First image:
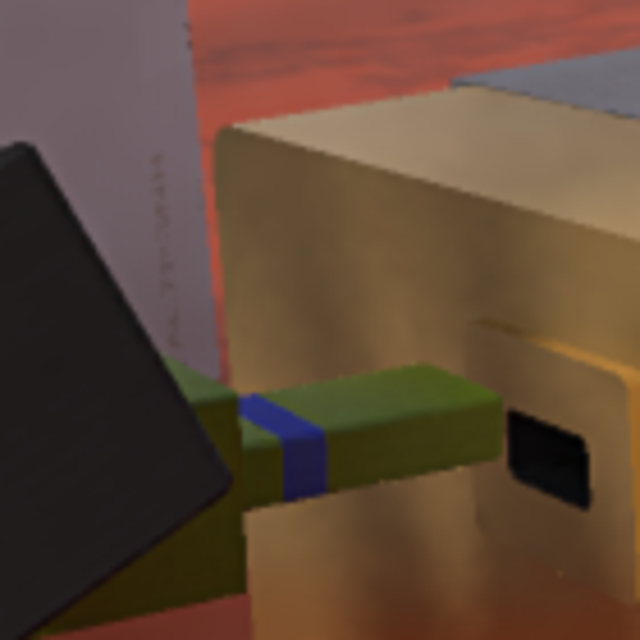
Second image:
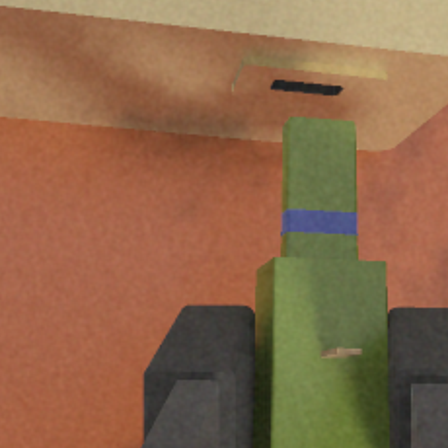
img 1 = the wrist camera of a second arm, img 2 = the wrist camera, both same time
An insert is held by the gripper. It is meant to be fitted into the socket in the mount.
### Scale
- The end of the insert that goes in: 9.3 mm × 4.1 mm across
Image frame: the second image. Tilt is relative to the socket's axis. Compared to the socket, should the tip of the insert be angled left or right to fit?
Right.
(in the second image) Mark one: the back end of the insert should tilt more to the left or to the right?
left
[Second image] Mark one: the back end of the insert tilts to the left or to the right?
right
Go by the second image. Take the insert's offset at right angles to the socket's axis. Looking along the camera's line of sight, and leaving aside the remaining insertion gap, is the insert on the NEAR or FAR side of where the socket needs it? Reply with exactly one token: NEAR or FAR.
NEAR
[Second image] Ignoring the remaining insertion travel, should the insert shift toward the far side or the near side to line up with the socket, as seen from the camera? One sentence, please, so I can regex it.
It should shift toward the far side.
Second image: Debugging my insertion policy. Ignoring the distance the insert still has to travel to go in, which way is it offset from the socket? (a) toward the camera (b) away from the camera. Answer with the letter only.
a
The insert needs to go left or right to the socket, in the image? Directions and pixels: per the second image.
Left
